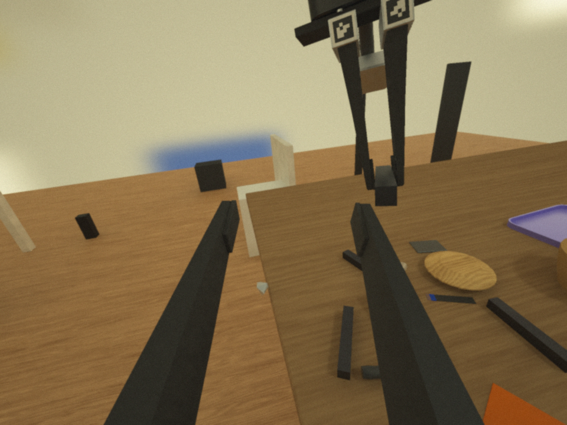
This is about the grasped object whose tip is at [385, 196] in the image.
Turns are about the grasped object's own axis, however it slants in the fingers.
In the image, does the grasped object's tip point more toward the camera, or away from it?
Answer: toward
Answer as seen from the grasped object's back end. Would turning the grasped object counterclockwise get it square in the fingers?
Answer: no
